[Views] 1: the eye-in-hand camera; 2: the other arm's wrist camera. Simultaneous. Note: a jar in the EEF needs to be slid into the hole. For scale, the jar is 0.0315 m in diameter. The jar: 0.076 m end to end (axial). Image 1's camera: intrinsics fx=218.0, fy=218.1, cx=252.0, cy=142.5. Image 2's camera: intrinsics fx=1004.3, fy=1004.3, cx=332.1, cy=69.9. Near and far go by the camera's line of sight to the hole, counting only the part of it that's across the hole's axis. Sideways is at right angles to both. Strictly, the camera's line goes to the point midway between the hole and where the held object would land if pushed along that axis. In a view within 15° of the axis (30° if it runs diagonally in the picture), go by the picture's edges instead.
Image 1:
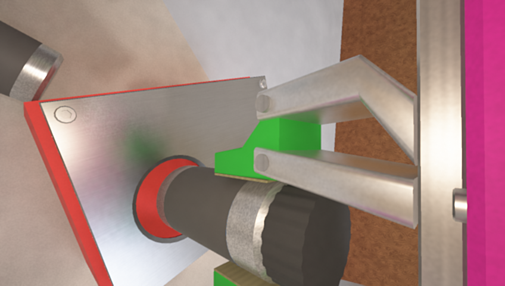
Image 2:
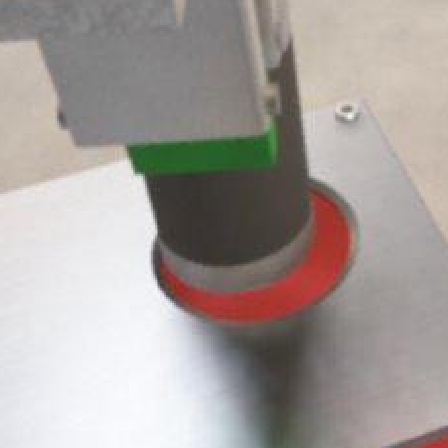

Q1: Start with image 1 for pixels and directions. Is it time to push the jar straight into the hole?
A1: Yes. It's lined up and straight, so slide it straight in.
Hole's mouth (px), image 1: [179, 198]
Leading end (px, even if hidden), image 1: [185, 196]
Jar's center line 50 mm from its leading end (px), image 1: [258, 219]
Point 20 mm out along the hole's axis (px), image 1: [201, 205]
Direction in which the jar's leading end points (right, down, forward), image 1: [-0.72, 0.01, 0.69]
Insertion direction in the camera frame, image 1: [-0.72, 0.01, 0.69]
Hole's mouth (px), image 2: [255, 241]
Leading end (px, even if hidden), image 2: [240, 240]
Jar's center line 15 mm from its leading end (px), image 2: [230, 187]
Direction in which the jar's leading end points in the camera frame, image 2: [0.07, 0.80, 0.60]
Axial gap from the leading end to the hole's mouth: 1 mm
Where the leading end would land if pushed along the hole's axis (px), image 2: [240, 244]
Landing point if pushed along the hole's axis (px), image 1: [184, 195]
